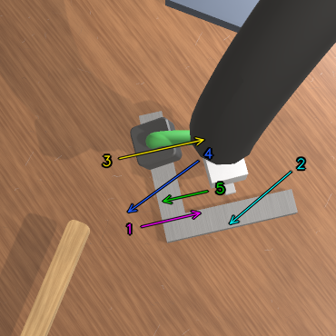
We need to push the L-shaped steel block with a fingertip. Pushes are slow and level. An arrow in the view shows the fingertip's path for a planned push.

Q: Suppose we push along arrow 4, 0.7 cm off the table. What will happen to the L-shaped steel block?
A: It slides, and turns counterclockwise by about 25° (seen from above).
